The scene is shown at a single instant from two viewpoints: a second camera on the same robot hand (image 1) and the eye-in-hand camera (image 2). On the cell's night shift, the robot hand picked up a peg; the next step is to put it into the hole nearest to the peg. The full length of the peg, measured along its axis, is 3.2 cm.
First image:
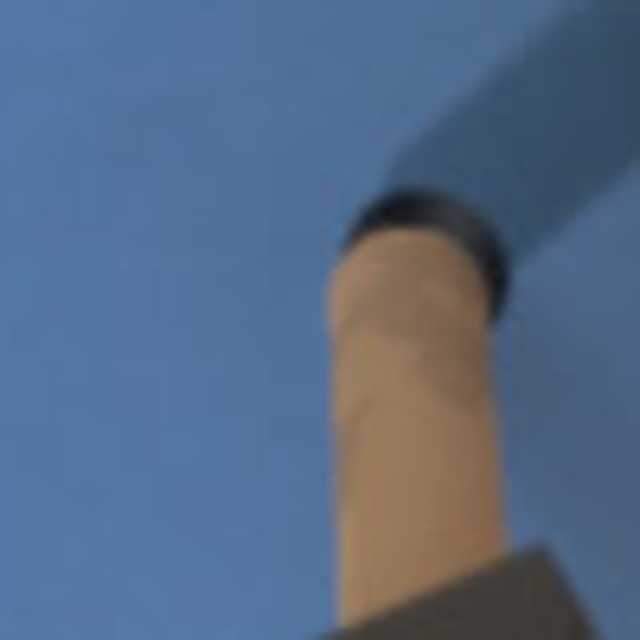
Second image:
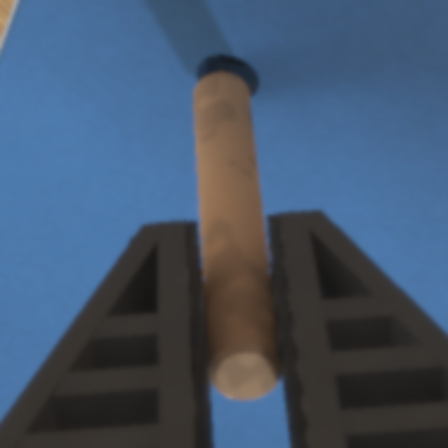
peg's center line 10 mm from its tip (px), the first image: [419, 485]
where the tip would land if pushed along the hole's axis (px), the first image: [424, 265]
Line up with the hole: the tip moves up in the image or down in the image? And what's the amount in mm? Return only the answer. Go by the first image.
down, 0.2 mm
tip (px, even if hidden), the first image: [406, 287]
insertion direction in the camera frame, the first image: [0.32, -0.25, 0.91]
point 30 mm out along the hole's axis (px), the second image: [131, 404]
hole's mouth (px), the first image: [426, 270]
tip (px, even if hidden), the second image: [221, 93]
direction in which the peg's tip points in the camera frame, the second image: [0.00, -0.40, 0.92]
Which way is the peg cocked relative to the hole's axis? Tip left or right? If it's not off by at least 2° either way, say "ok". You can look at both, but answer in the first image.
left
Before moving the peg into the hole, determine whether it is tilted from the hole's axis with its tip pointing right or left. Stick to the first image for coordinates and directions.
left
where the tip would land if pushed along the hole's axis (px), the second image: [225, 77]
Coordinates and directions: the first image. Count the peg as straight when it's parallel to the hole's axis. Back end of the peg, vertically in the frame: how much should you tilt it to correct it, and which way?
8.2°, up
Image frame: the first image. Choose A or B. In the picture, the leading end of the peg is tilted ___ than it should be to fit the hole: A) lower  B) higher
B
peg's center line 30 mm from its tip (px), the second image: [243, 354]
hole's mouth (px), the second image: [227, 78]
